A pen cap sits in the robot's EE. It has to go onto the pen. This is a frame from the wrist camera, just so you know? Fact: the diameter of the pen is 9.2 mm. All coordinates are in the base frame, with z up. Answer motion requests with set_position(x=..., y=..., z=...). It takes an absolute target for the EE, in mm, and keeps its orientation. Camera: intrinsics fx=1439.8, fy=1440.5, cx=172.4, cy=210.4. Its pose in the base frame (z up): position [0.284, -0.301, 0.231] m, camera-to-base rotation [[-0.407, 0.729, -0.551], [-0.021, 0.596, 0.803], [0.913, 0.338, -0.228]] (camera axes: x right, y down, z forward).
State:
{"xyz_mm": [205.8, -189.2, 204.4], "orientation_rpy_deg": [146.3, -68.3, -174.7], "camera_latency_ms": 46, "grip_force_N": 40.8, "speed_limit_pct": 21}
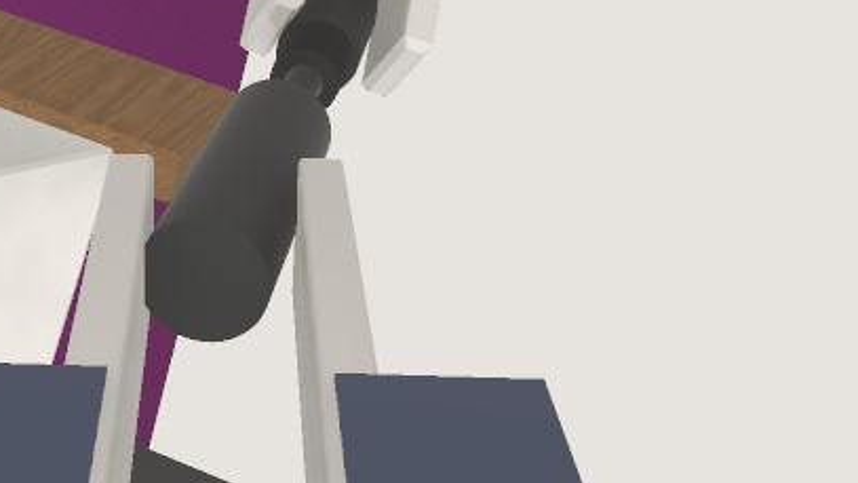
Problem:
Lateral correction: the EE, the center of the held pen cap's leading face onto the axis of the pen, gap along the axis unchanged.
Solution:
set_position(x=205.9, y=-189.0, z=204.7)
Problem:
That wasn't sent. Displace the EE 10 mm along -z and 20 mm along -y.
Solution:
set_position(x=205.8, y=-209.2, z=194.4)
